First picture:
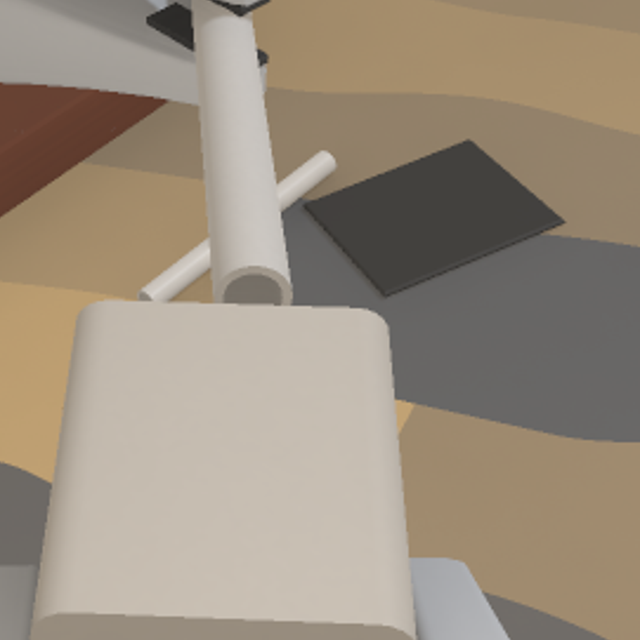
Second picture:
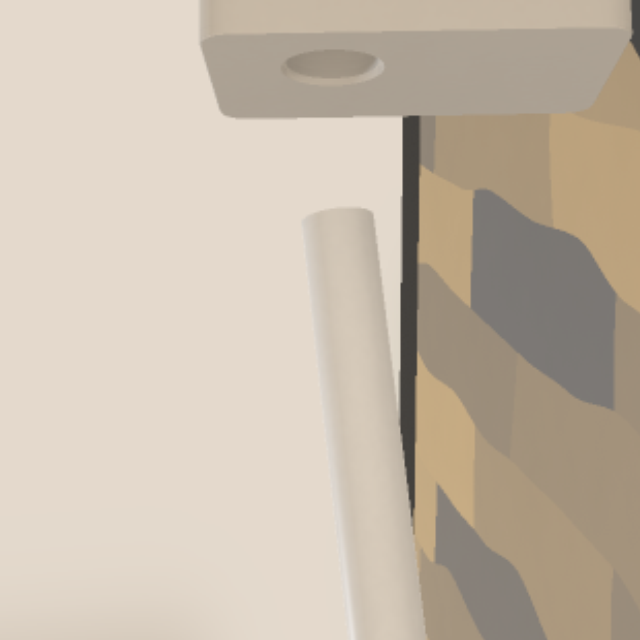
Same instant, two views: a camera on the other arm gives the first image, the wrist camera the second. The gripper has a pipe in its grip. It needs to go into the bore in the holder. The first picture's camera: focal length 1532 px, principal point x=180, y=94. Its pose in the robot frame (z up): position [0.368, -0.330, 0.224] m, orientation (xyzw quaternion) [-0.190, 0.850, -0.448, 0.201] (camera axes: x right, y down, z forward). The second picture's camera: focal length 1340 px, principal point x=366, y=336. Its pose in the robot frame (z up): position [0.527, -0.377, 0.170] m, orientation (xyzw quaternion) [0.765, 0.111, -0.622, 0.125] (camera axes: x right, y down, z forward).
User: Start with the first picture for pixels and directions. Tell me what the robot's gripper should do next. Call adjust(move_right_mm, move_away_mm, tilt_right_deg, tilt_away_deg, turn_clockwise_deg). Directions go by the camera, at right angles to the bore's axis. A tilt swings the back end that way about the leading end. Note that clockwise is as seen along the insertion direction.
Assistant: adjust(-4.1, -0.1, 4, -5, 0)
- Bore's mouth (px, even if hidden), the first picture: x=193, y=407
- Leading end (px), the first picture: x=252, y=297
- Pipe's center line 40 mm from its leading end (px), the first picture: x=225, y=48
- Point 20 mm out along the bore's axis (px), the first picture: x=203, y=223
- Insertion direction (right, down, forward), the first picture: [-0.05, 0.58, -0.81]
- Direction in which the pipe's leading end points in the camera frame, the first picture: [0.03, 0.50, -0.86]
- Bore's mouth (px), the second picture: x=332, y=68
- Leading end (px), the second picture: x=337, y=219
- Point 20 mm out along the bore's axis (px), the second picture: x=337, y=311
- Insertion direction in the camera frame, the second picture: [-0.02, -0.99, 0.15]
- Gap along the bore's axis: 11.6 mm
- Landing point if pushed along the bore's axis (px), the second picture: x=334, y=85
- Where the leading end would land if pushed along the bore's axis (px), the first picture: x=251, y=411
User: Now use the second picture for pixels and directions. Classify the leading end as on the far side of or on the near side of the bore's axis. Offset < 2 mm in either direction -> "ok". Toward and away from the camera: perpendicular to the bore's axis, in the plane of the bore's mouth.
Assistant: Far side
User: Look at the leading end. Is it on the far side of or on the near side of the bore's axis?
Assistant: Far side
